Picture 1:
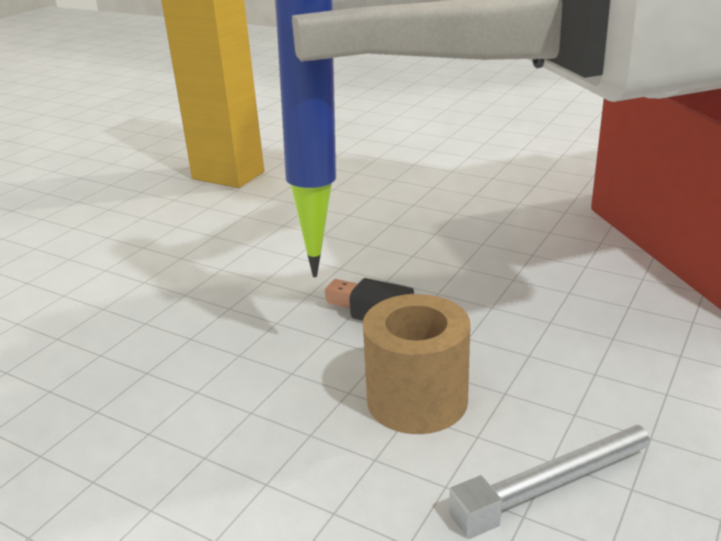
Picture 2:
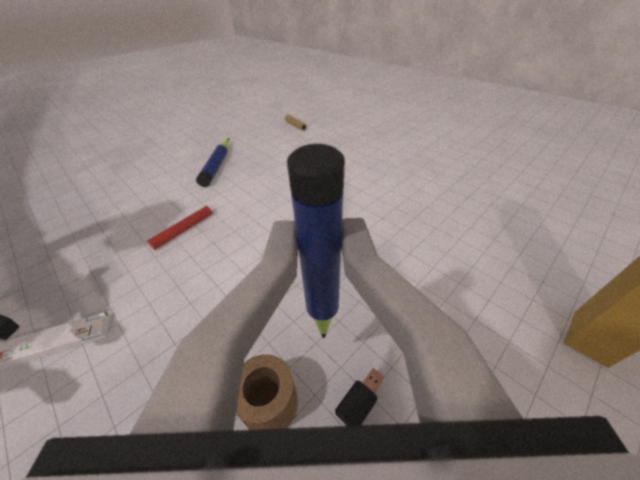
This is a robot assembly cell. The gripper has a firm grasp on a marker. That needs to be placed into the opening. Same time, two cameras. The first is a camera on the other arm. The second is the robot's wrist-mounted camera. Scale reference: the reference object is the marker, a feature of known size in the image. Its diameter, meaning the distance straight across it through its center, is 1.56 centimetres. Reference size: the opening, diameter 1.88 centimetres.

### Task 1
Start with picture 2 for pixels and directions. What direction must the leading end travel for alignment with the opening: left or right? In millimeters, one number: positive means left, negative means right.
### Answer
+37.7
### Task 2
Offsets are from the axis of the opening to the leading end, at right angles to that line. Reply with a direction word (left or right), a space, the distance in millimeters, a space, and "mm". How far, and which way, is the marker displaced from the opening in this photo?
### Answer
right 37.7 mm
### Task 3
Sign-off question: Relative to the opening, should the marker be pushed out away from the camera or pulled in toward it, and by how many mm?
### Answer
In toward the camera, 14.2 mm
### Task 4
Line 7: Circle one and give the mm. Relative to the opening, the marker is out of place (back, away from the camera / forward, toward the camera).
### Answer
Back, away from the camera, 14.2 mm
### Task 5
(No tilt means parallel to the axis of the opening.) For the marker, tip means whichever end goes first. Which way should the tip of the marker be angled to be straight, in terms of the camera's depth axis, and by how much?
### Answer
Toward the camera, 2°
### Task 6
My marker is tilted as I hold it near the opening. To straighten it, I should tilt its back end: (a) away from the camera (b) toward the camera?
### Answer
a
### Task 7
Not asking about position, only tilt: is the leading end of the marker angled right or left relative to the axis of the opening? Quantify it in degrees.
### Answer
Right, 1°
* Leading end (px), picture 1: [314, 276]
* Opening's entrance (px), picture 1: [416, 322]
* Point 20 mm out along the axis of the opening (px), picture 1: [415, 265]
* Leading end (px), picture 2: [323, 336]
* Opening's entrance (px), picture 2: [261, 385]
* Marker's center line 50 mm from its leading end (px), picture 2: [321, 287]
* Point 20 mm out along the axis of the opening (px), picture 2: [253, 370]
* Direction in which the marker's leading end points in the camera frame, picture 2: [0.03, 0.68, 0.73]
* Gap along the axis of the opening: 3.1 mm
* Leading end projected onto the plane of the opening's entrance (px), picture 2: [323, 339]
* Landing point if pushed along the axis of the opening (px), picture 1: [315, 284]
